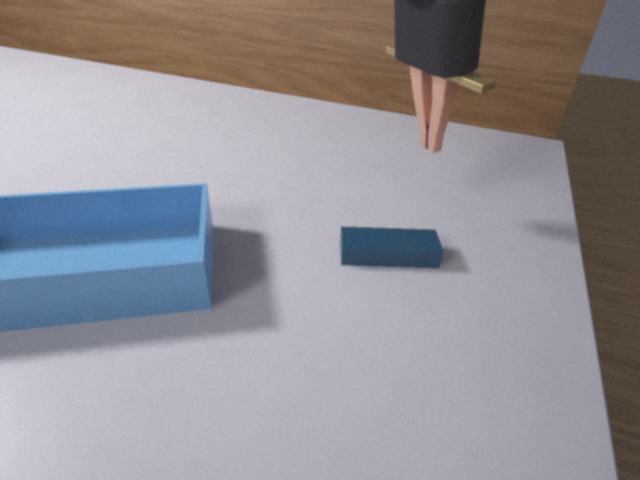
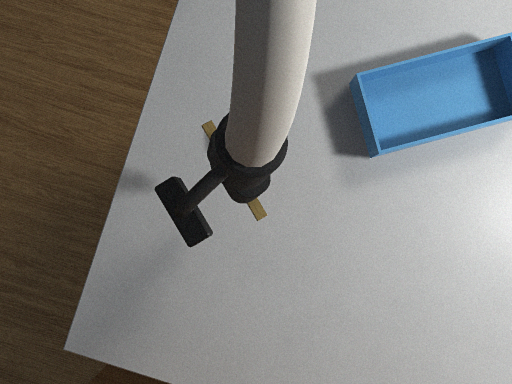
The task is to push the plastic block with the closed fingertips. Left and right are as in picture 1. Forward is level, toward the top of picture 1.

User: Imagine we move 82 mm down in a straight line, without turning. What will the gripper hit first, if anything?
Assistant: The table
